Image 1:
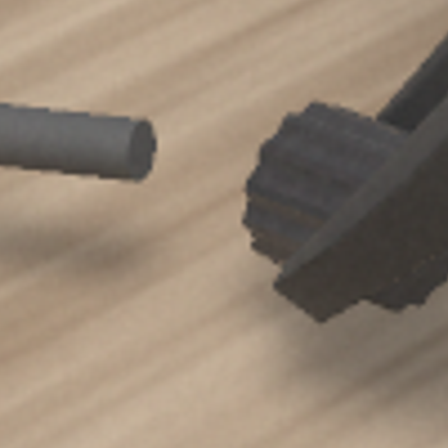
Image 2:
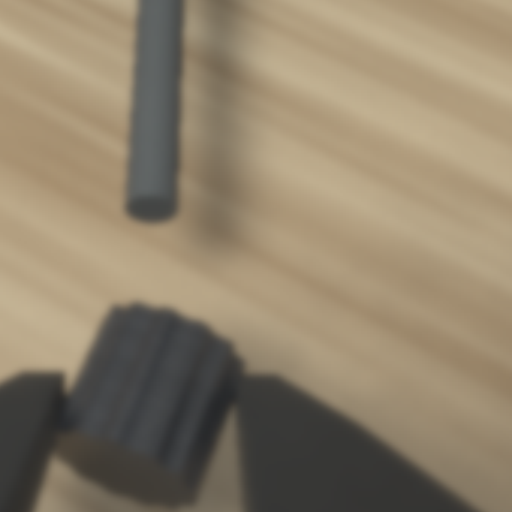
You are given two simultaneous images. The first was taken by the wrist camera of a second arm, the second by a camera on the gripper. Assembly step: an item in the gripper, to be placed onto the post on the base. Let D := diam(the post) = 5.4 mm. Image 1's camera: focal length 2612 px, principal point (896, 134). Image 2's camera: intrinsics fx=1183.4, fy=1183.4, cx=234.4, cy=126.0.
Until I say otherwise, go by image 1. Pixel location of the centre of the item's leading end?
(301, 182)

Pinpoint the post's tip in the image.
(141, 150)

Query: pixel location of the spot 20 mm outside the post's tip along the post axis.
(368, 176)

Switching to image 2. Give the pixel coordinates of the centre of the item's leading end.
(174, 343)

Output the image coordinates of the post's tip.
(151, 210)

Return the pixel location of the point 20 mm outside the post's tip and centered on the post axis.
(142, 403)

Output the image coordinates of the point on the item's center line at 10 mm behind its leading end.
(134, 440)

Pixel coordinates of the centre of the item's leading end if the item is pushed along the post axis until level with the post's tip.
(178, 229)

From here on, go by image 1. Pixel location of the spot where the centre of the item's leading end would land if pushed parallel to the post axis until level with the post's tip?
(161, 166)

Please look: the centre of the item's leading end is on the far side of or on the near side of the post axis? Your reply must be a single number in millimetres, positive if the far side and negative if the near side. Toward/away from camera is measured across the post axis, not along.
4

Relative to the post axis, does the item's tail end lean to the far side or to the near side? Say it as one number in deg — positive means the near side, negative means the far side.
16

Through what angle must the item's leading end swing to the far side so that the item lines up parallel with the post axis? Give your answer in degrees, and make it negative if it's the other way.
-16

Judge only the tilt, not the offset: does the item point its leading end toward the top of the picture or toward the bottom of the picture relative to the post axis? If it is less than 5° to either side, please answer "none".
up

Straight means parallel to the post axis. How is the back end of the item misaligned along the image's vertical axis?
Tilted down

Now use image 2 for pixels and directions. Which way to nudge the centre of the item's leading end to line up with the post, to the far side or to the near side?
near side

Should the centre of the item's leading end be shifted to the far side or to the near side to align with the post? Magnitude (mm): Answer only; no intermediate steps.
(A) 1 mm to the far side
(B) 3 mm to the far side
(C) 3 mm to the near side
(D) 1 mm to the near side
C
